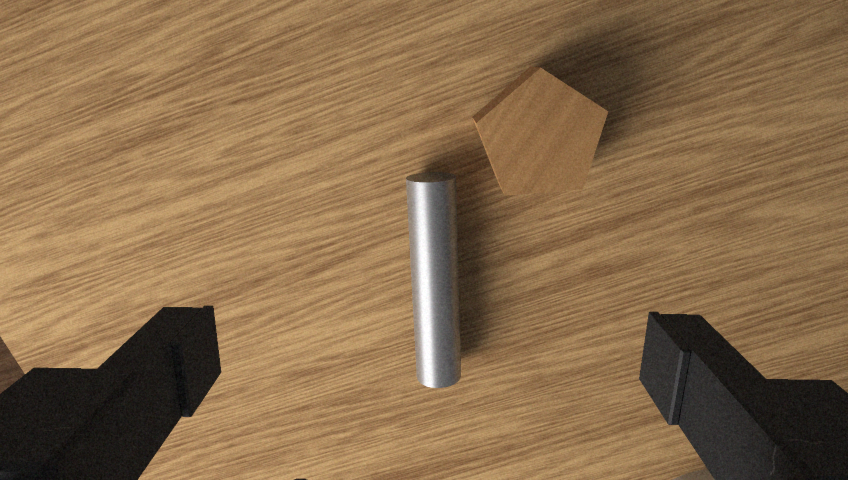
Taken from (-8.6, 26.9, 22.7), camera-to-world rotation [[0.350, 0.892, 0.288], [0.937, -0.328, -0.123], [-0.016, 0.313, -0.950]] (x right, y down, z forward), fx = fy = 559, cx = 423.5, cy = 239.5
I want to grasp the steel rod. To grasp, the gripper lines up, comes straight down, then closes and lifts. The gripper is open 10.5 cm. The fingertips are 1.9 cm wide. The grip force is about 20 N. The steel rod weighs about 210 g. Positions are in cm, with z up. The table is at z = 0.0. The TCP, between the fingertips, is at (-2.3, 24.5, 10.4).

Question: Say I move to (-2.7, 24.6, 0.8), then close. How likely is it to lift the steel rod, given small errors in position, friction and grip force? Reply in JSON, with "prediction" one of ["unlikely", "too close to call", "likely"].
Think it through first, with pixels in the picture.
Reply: Open fingertips: (301, 217) and (558, 220)
Their height above the table: 0.8 cm
Way in: clear.
The fingers overlap it by 1.2 cm from their tips.
Width at the pads: 2.0 cm
Once gripped, the pads press on it head-on.
Weight: about 210 g
Center of mass: (435, 282), 2.7 cm horizontally from the middle of where it's gripped
The pads can hold that.
Answer: {"prediction": "likely"}
